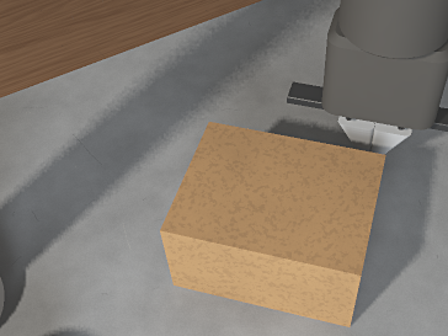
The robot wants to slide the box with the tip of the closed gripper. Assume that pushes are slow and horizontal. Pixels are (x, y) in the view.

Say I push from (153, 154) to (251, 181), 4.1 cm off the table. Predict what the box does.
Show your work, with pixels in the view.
In the view, it goes mostly right.
The center of mass is at (277, 221). Projected to the push's height, it's at (277, 212).
The push's line passes above the center of mass.
Pushing right, above the center of mass, turns it clockwise.
Answer: It slides, and turns clockwise by about 10° (seen from above).
